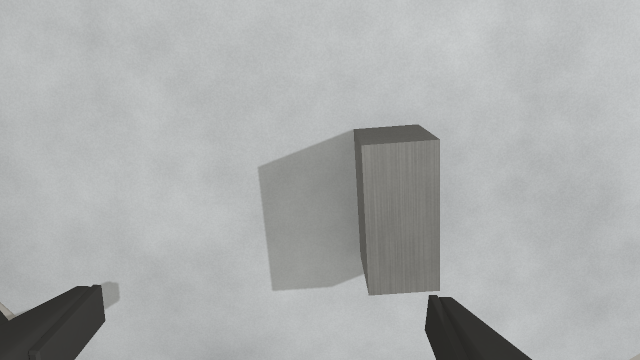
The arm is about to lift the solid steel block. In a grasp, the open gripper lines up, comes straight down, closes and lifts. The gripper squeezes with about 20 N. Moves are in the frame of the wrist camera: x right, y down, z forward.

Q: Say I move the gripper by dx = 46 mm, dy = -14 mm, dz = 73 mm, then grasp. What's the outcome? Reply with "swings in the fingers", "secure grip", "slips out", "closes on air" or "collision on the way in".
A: secure grip
